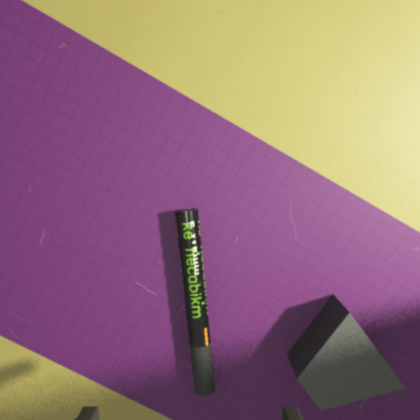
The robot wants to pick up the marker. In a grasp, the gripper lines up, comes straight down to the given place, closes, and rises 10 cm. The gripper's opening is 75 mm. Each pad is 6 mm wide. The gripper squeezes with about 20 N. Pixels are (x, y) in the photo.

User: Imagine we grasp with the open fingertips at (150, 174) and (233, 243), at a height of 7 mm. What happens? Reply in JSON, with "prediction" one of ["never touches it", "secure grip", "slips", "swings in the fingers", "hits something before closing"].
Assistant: {"prediction": "slips"}
